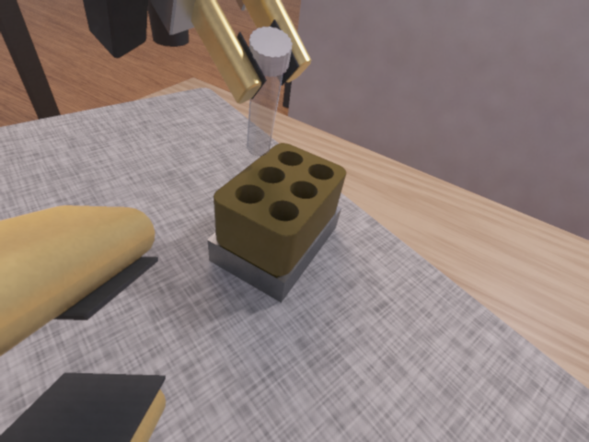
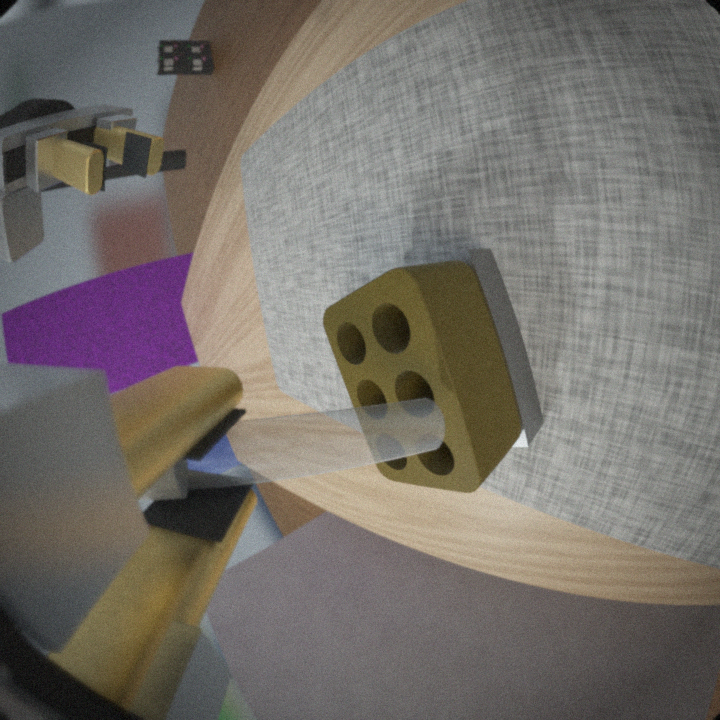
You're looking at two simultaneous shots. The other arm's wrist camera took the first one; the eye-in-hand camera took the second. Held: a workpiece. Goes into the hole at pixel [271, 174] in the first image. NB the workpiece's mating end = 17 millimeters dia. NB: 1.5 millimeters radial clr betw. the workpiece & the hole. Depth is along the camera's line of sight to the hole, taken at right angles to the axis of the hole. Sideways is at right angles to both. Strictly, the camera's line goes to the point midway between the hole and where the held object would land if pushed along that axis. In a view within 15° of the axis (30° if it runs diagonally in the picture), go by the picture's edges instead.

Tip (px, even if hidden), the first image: (258, 147)
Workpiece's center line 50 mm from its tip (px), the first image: (264, 97)
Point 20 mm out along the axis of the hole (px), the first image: (273, 151)
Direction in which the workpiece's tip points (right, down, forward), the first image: [-0.17, 0.40, 0.90]
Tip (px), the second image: (430, 423)
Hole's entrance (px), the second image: (413, 394)
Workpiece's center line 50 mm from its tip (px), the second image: (273, 448)
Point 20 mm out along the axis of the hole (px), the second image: (377, 416)
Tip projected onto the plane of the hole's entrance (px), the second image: (452, 407)
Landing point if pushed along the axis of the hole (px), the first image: (257, 162)
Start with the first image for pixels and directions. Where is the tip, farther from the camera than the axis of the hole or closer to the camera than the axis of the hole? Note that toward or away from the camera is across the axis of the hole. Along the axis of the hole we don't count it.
Farther
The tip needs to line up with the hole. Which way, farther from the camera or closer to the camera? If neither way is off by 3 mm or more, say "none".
Closer
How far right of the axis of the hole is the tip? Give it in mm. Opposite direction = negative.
-11.1
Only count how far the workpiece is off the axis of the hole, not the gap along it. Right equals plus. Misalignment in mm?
-11.1 mm
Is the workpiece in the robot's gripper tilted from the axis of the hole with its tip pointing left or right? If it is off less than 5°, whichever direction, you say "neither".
neither
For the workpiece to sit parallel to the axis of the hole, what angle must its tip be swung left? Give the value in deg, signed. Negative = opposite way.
-3
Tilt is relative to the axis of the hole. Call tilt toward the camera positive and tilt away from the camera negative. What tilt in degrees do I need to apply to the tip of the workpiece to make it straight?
+21°
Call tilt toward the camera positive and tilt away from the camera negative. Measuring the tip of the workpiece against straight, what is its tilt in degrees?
-21°
